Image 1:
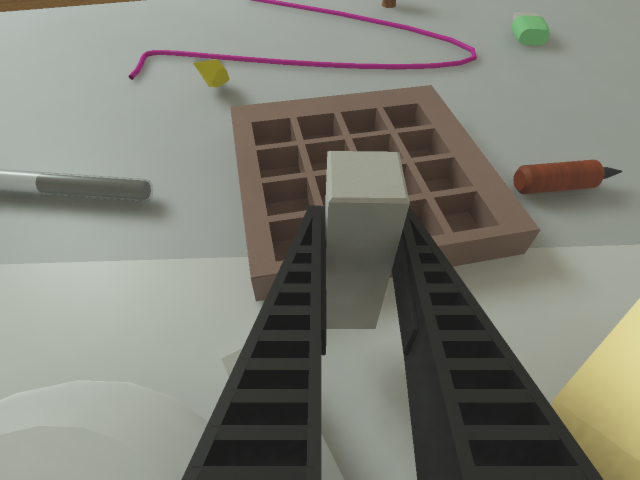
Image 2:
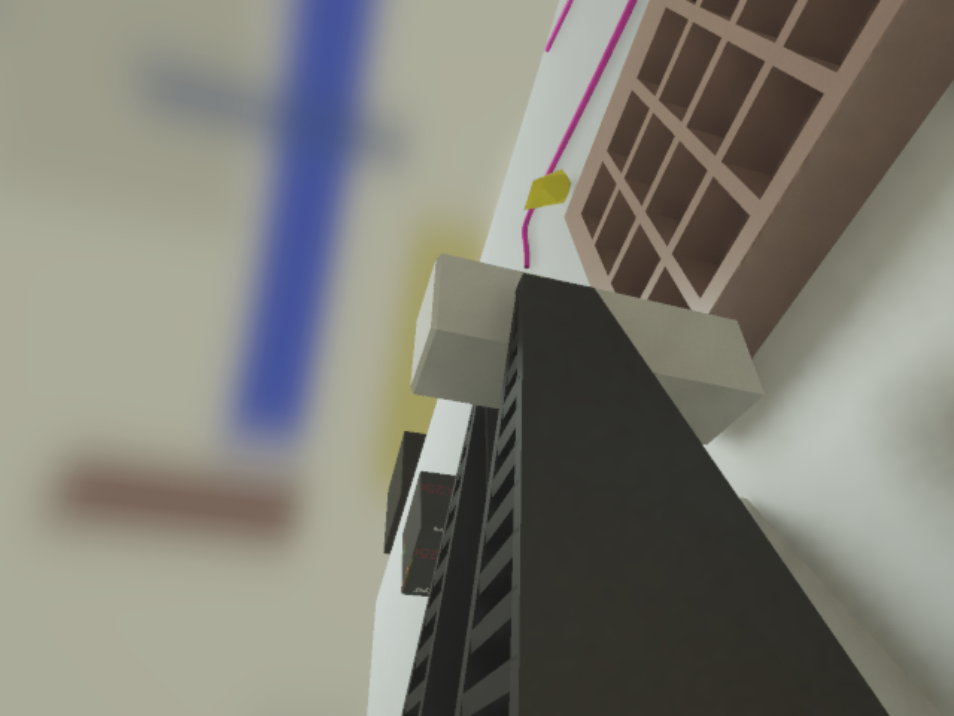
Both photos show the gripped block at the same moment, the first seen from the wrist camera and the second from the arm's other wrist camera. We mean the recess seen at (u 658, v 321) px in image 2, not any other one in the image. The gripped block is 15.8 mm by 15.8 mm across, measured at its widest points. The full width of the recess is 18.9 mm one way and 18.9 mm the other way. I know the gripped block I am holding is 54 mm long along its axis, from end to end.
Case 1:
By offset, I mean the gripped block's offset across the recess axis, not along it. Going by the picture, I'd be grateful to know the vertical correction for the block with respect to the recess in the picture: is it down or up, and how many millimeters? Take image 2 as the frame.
Up, 10 mm
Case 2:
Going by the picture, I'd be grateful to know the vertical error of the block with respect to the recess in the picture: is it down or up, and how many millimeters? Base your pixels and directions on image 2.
Down, 10 mm
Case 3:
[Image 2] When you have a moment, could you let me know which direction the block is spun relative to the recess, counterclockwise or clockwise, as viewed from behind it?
Clockwise
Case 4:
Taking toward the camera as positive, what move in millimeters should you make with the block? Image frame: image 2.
-34 mm
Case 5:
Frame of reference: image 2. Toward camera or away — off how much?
34 mm toward the camera.
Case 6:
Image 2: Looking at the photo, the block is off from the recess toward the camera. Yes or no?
Yes
